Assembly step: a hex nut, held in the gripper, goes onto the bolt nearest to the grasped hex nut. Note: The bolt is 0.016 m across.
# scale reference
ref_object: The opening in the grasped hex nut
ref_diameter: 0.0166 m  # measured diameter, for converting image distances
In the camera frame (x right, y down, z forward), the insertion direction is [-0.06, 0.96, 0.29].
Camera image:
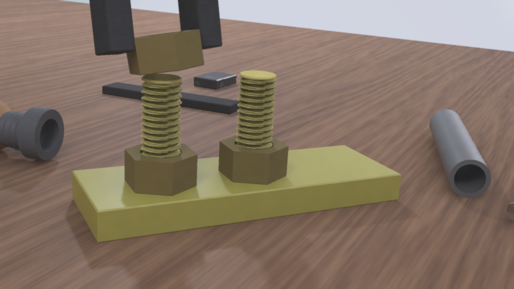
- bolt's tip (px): x=162, y=77
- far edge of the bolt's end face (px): x=162, y=73
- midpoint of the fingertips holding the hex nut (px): x=160, y=50
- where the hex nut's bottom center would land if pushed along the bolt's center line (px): x=166, y=76
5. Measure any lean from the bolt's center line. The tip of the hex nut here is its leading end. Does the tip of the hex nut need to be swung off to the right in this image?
No.
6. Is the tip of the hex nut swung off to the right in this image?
Yes.
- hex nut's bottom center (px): x=167, y=69
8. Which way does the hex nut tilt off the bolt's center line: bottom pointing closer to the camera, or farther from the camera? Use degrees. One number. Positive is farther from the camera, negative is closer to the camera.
-6
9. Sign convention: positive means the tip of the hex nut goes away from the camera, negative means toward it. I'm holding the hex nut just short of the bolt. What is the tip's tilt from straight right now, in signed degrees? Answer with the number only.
-6
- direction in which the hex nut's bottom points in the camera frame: [0.13, 0.97, 0.20]
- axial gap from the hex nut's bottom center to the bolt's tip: 2.9 mm
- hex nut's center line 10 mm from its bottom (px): x=163, y=43
